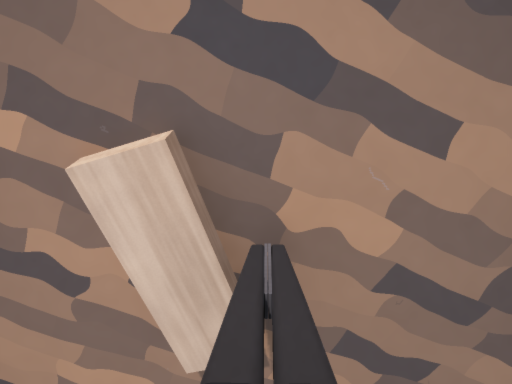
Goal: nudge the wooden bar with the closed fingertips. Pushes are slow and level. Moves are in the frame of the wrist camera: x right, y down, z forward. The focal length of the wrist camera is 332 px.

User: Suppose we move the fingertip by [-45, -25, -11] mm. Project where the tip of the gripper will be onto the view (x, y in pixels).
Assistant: [168, 204]

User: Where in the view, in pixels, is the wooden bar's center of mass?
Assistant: [181, 269]

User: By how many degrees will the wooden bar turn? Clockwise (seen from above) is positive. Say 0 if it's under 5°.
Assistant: -18
